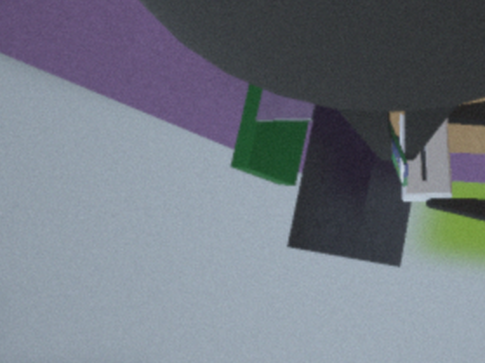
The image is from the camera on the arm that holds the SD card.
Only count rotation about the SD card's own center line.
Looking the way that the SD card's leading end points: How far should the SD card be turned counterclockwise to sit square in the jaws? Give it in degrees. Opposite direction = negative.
-20
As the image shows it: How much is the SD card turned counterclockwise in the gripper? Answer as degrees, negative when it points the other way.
20
